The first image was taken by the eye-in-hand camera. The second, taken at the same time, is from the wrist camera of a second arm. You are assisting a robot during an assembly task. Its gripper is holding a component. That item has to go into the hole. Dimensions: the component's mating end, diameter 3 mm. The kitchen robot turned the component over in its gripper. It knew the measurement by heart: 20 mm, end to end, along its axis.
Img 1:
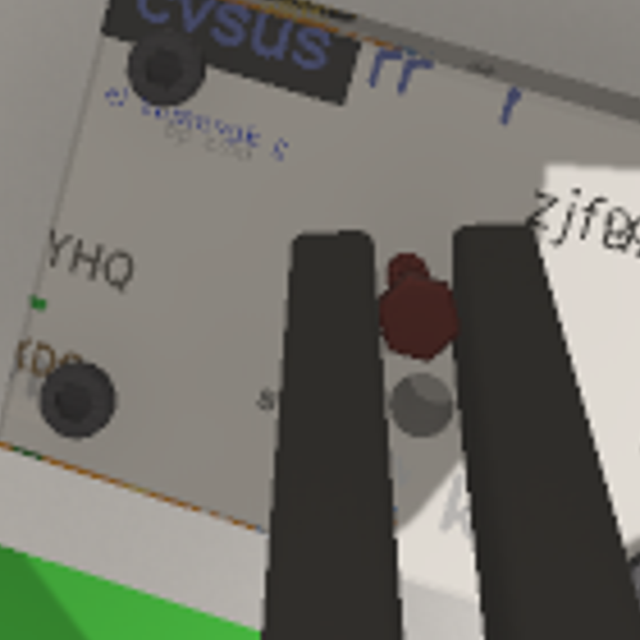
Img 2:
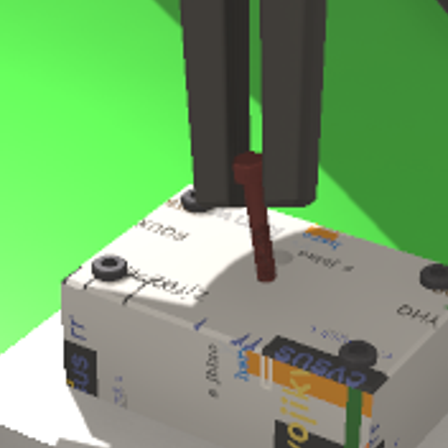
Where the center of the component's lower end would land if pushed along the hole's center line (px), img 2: (266, 290)
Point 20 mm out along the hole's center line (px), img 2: (282, 138)
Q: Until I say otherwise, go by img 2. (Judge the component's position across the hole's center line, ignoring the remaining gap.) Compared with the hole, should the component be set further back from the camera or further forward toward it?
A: Further back
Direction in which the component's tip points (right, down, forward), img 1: [0.02, -0.10, 0.99]
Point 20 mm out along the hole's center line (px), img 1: (385, 473)
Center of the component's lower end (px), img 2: (267, 278)
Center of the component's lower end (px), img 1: (406, 273)
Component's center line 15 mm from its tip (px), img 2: (253, 187)
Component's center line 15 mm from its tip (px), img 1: (416, 308)
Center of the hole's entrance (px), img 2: (278, 257)
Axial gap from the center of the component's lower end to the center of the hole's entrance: 2.1 mm
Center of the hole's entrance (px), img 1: (421, 405)
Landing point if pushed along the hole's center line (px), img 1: (410, 268)
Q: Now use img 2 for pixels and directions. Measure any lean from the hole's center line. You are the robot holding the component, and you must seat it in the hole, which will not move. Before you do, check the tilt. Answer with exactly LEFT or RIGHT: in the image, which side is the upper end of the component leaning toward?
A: LEFT
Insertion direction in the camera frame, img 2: [0.02, 0.79, 0.61]
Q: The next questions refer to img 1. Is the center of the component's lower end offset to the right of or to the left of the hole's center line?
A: Left
